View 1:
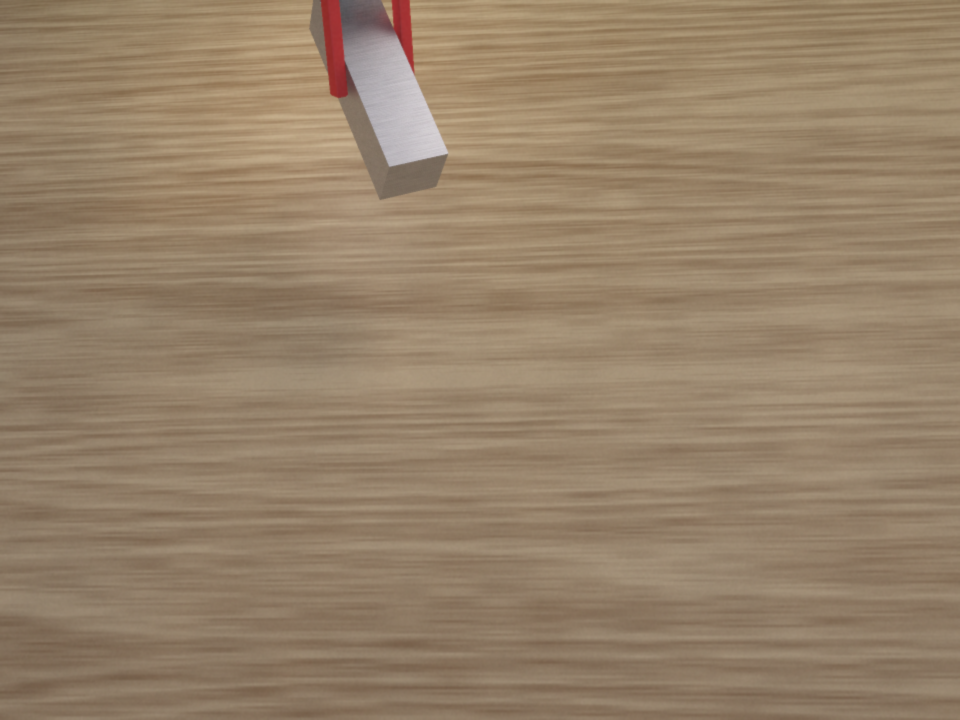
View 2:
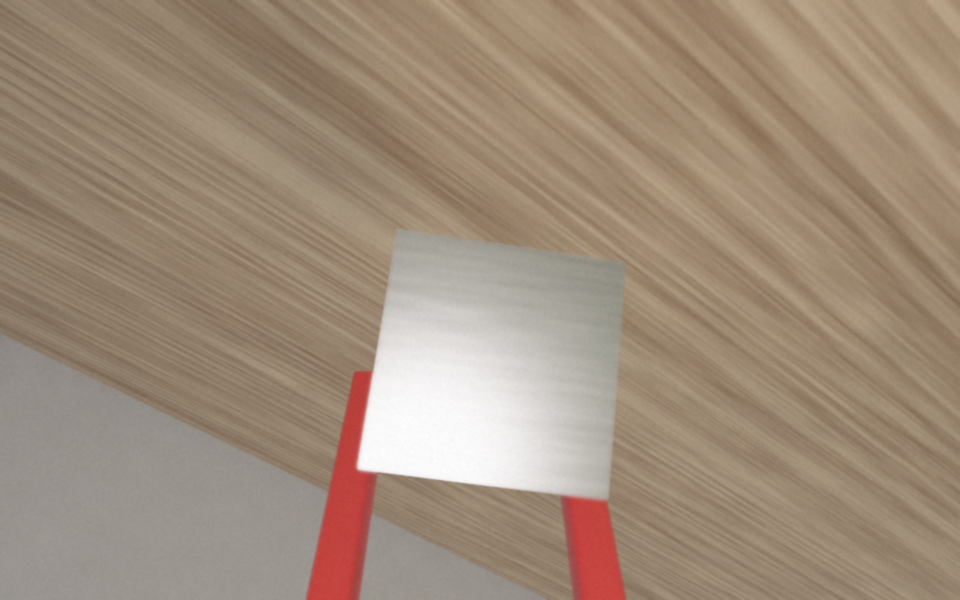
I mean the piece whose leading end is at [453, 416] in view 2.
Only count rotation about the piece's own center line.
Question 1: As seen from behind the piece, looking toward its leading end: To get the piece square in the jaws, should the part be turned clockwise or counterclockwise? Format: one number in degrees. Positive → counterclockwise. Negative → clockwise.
7
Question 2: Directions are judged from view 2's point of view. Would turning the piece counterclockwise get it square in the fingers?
Yes
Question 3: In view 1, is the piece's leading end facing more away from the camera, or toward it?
Toward
